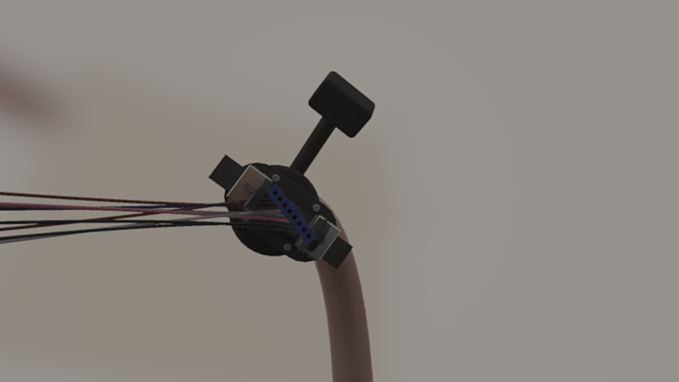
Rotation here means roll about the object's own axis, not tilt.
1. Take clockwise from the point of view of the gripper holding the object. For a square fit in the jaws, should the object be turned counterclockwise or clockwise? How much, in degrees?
clockwise, 16.1°

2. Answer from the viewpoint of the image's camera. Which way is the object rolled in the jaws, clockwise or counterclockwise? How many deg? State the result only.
clockwise, 16.1°

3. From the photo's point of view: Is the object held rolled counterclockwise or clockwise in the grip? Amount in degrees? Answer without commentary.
clockwise, 16.1°
